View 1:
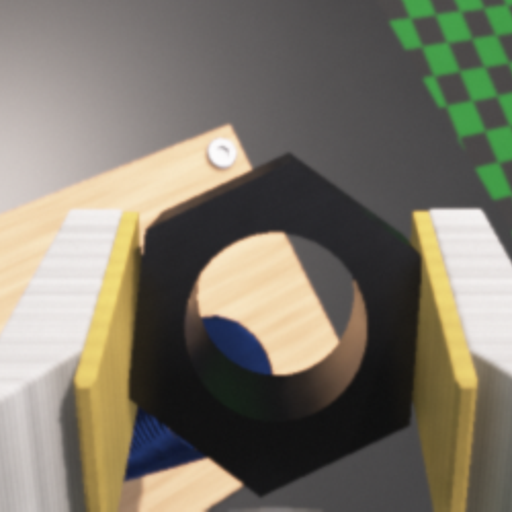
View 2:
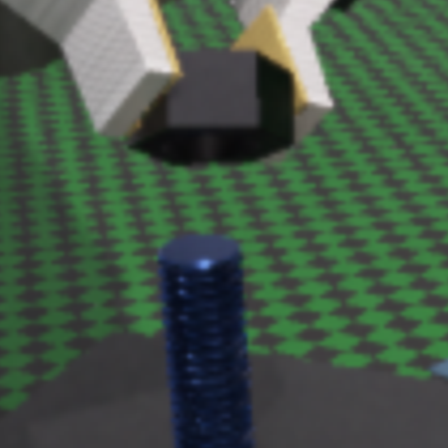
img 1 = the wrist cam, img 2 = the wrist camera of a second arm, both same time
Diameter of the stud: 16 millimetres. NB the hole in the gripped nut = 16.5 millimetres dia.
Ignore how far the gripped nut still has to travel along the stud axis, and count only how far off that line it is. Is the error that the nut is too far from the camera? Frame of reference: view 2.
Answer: No
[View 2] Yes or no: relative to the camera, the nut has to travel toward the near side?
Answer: No
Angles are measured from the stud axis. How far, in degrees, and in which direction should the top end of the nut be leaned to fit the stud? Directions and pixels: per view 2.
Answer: 3.0° to the left
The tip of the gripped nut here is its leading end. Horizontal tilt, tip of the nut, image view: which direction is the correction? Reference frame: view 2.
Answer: Right
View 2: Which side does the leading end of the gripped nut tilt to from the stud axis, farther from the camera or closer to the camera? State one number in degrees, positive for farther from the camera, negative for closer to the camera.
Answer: -32.9
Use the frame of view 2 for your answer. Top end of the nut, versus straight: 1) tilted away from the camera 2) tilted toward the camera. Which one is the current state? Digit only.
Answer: 1
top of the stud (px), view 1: (216, 381)
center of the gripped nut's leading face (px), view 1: (276, 293)
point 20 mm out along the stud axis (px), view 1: (278, 352)
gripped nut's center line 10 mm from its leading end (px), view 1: (276, 316)
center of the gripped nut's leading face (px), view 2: (211, 147)
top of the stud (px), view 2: (199, 248)
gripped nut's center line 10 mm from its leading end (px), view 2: (210, 92)
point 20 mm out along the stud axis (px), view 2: (191, 144)
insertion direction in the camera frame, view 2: [0.07, 0.91, 0.40]
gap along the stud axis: 20.6 mm
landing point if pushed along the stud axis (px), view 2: (218, 256)
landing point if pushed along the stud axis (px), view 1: (214, 331)
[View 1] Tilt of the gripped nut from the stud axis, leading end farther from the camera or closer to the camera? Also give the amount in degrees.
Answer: farther, 30.9°
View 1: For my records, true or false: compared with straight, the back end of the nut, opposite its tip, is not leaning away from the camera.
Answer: True
